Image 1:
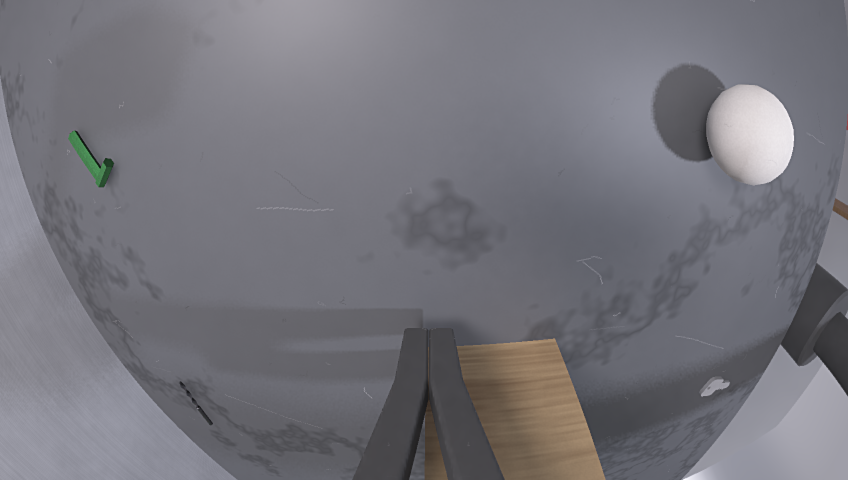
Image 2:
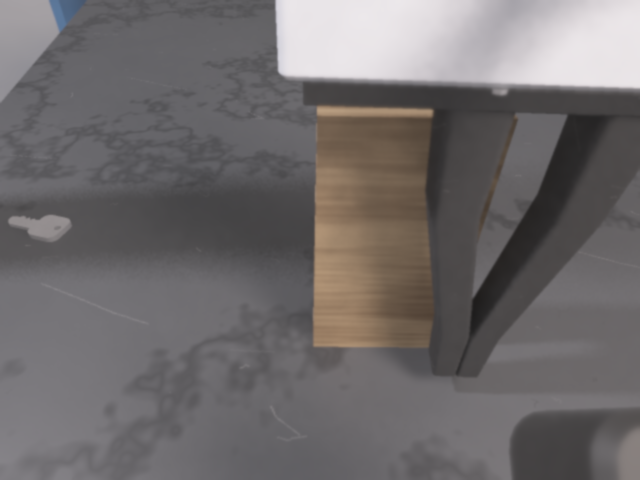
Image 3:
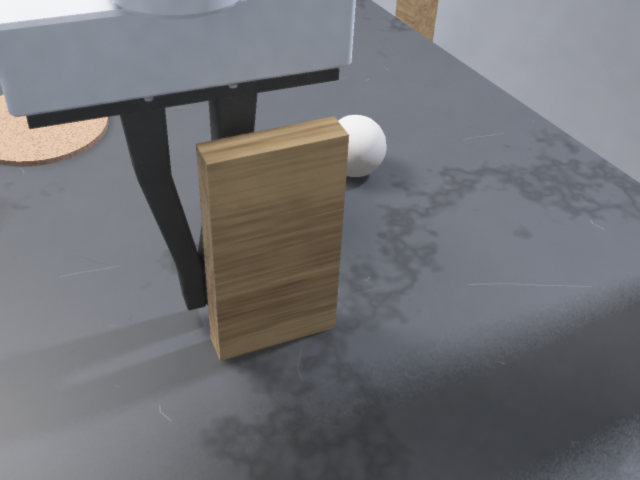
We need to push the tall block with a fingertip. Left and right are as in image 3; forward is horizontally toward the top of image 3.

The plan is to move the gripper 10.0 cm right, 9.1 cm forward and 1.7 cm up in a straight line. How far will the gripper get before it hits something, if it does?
All the way
